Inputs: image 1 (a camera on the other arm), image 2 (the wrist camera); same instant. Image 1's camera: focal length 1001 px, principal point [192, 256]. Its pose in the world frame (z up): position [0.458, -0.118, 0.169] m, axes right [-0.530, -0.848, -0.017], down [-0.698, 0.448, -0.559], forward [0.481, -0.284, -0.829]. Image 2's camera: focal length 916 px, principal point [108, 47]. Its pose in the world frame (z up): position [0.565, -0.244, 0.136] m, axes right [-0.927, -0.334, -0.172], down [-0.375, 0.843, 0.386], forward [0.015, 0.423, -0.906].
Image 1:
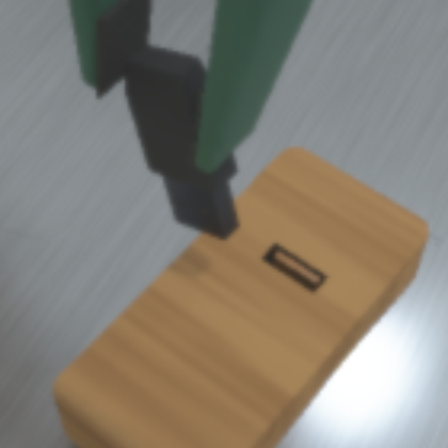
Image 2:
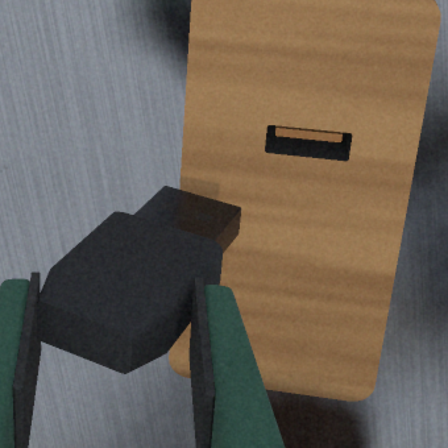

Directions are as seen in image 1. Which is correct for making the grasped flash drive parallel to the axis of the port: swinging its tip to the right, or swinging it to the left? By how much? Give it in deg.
Left, 13°

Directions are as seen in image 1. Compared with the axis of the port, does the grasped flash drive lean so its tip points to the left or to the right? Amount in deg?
Right, 13°

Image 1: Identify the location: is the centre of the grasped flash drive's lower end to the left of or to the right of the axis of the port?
Left

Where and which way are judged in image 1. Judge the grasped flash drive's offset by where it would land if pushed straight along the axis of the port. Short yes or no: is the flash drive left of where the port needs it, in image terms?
Yes

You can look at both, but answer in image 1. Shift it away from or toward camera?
Toward

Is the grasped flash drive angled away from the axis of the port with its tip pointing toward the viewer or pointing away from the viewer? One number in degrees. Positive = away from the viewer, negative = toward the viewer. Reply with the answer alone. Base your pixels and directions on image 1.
-14

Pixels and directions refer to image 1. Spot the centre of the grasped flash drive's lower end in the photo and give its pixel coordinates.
[207, 224]

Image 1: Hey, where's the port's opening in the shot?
[294, 267]

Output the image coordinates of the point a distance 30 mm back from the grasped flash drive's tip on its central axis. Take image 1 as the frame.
[168, 81]

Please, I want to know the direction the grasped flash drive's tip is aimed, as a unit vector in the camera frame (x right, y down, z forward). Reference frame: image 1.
[0.22, 0.74, 0.64]

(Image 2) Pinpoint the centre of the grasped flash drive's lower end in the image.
[201, 209]

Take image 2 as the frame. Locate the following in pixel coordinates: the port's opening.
[307, 143]

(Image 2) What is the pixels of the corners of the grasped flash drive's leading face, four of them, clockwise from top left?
[164, 184], [242, 206], [239, 234], [162, 211]

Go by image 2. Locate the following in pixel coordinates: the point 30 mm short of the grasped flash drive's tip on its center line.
[99, 317]

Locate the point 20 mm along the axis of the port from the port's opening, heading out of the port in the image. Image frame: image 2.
[312, 219]

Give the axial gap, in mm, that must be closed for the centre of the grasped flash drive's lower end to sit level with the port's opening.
9 mm

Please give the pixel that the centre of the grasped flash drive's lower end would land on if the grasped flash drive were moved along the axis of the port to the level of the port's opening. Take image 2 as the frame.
[206, 176]

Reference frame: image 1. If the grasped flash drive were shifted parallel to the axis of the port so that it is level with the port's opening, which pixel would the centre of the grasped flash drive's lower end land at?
[207, 253]

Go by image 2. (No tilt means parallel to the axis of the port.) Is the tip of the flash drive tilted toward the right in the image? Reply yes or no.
yes
